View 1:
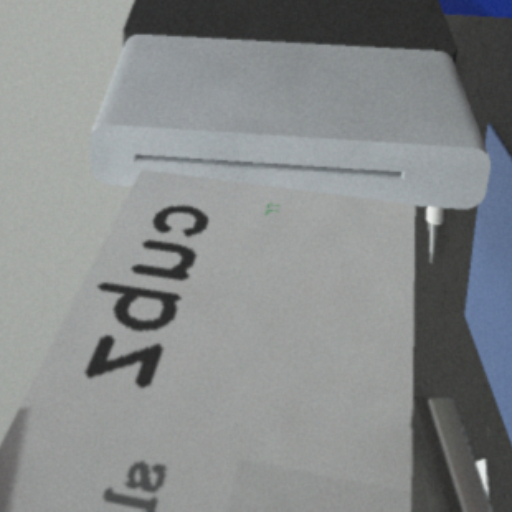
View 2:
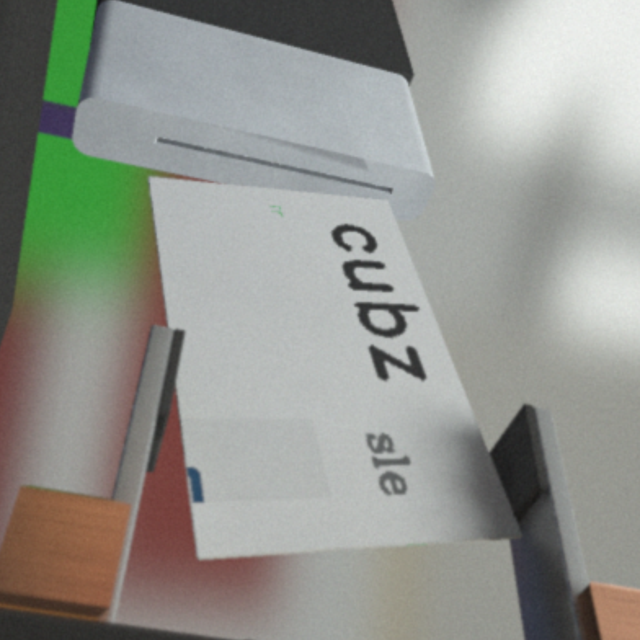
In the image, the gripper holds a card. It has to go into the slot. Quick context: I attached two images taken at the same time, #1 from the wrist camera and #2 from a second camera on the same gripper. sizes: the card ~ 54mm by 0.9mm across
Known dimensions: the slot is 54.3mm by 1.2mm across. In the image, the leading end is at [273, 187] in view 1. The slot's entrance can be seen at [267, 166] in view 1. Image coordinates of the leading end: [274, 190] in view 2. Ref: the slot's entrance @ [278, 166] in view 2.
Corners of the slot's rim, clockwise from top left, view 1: [141, 155], [396, 172], [396, 177], [141, 160]
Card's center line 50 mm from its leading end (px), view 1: [221, 385]
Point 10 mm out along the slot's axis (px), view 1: [266, 195]
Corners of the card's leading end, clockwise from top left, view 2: [155, 176], [381, 199], [380, 202], [155, 180]
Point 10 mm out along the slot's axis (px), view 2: [281, 194]
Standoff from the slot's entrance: 8.0 mm
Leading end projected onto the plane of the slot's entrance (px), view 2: [272, 167]
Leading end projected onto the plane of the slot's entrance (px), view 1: [274, 164]
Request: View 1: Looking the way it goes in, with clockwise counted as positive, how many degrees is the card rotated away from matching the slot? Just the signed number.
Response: -2
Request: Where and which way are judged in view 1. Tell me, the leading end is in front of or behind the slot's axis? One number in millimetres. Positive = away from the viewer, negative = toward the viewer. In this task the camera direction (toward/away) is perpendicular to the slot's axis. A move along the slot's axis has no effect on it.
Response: -0.6
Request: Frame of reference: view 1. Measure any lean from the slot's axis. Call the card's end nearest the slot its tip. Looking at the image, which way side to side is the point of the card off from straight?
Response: Right
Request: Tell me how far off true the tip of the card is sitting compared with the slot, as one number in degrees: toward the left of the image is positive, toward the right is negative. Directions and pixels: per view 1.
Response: -8°
